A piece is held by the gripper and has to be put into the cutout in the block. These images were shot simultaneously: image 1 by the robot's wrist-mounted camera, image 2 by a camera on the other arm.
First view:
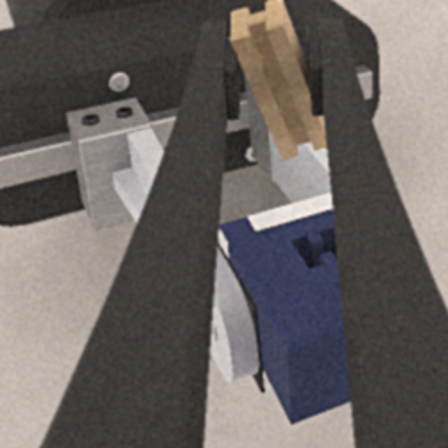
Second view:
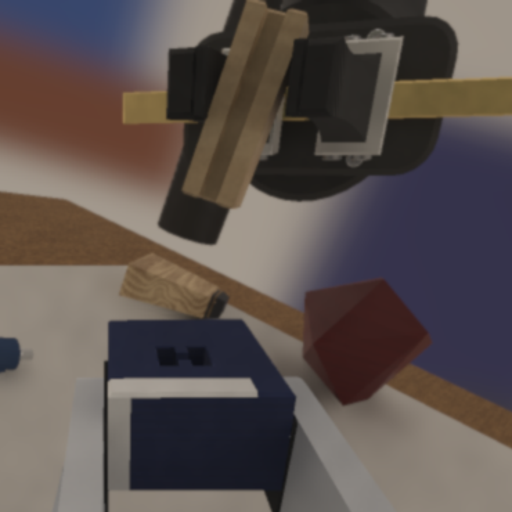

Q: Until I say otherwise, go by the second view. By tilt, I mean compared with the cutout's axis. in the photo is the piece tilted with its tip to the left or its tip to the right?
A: left
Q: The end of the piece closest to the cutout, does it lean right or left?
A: It leans left.
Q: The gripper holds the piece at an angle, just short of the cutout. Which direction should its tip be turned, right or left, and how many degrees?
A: Right, 17 degrees
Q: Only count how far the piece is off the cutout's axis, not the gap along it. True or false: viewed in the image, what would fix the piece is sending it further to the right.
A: False
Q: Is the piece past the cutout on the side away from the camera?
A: Yes
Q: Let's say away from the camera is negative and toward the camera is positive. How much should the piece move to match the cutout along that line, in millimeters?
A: +2 mm
